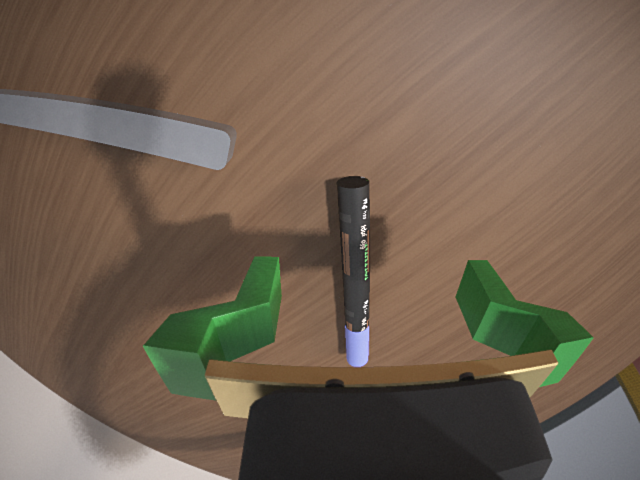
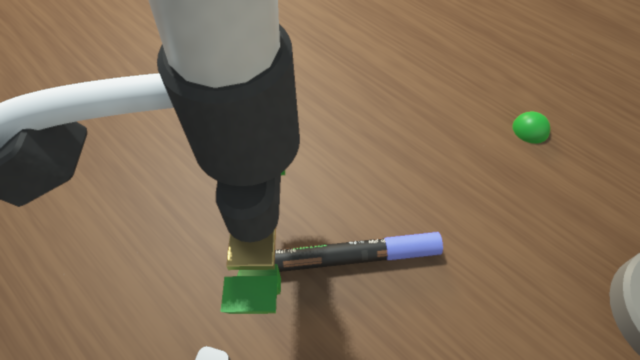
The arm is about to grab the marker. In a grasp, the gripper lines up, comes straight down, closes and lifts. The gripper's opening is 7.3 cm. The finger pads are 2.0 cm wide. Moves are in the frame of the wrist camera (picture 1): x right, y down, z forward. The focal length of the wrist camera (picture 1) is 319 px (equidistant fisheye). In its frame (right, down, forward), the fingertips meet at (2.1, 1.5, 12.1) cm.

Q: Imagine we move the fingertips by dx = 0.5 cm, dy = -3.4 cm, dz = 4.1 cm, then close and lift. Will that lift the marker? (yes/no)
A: yes
